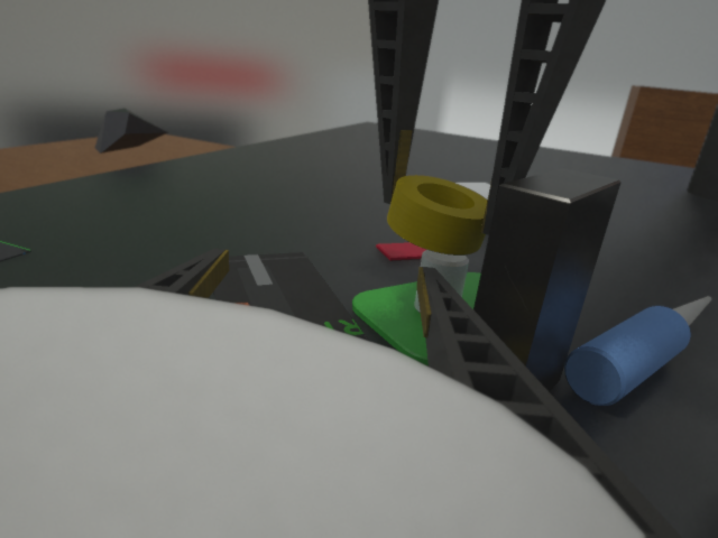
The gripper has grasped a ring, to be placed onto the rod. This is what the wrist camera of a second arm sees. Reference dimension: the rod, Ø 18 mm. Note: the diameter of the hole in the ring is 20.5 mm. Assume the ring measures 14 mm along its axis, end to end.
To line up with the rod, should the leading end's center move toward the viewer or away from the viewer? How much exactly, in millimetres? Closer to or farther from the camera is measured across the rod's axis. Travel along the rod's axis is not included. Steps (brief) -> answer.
Leading end at (433, 230), rod at (446, 254)
Gap along the axis ≈ 11.8 mm
Pushed straight on, it lands at (428, 261)
Its miss has a component of 9.6 px toward the viewer
Scale that way ≈ 0.93 px/mm
Offset = 9.6 / 0.93 = 10.3 mm
Final answer: away, 10.3 mm
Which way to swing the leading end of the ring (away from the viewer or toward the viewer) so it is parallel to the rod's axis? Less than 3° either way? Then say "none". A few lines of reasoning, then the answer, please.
Leading end at (433, 230)
10 mm back along its center line: (442, 205)
If it were straight, that would be at (438, 203)
The difference has a component of 0.7 px toward the viewer
At about 0.72 px/mm, that's 0.7 / 0.72 = 1.0 mm
Its top leans asin(1.0 / 10) = 6° that way, so its leading end points away from the viewer
Final answer: toward
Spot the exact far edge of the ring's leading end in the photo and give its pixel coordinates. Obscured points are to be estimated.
(437, 213)
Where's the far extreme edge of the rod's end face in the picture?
(446, 247)
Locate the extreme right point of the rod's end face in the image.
(466, 257)
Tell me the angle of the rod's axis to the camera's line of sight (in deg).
70°
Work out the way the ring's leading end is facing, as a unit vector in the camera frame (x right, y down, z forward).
[-0.23, 0.84, 0.49]
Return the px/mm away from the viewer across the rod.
0.9
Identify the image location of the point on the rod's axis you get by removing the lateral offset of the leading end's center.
(451, 225)
